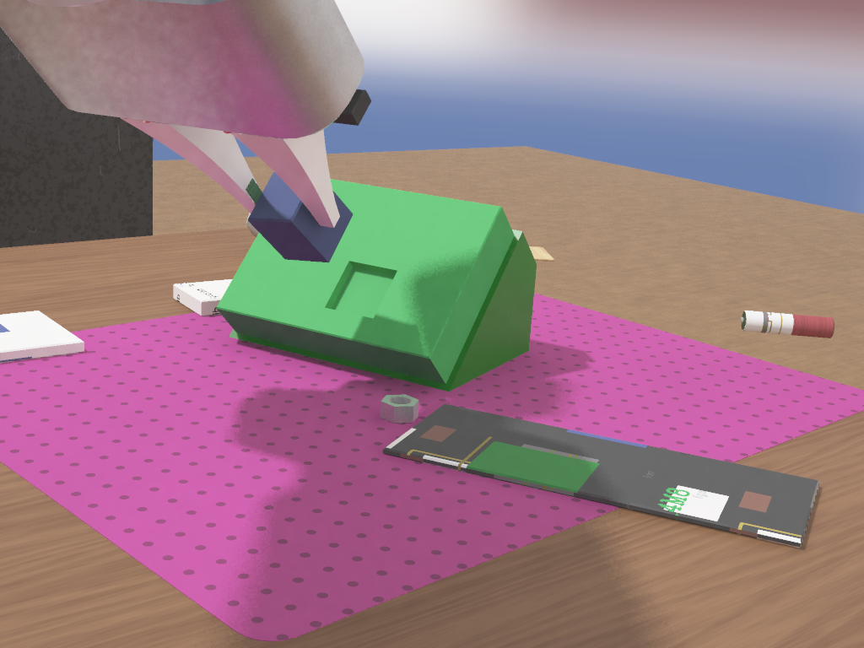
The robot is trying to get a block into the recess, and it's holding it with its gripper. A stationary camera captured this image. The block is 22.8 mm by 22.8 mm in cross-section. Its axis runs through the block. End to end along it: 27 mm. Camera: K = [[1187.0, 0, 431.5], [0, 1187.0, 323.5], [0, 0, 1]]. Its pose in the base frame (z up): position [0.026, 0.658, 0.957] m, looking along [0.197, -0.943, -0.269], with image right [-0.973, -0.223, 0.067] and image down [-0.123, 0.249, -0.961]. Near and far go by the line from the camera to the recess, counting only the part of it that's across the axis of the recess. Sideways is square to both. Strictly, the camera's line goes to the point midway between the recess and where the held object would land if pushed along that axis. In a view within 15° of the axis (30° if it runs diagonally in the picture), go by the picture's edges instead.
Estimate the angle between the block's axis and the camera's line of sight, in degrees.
52

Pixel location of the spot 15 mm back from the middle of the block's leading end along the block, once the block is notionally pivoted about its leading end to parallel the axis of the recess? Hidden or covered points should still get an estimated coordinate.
[304, 214]

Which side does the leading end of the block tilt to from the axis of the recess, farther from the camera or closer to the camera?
closer

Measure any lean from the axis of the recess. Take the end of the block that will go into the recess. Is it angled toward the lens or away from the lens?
Toward the lens

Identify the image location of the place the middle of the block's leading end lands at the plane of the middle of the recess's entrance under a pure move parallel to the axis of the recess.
[357, 294]

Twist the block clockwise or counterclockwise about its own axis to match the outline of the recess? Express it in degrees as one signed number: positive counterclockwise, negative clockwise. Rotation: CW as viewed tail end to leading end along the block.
-1

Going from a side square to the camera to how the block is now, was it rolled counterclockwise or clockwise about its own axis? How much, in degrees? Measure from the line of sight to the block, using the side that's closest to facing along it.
32° counterclockwise

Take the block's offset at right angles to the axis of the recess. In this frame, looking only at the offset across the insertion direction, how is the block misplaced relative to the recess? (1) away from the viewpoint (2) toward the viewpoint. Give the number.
2

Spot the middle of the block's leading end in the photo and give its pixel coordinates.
[320, 238]

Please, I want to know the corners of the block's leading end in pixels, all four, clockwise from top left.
[311, 215], [352, 216], [329, 262], [288, 259]

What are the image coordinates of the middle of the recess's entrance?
[361, 289]

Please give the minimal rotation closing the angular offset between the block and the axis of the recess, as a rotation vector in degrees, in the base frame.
[-1, -7, 7]

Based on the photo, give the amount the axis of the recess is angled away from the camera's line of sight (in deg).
41

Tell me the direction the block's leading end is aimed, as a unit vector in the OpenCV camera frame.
[0.46, 0.54, 0.71]

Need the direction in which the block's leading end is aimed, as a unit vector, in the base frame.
[-0.38, -0.64, -0.67]

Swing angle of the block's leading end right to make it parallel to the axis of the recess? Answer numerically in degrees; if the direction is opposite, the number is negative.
-7
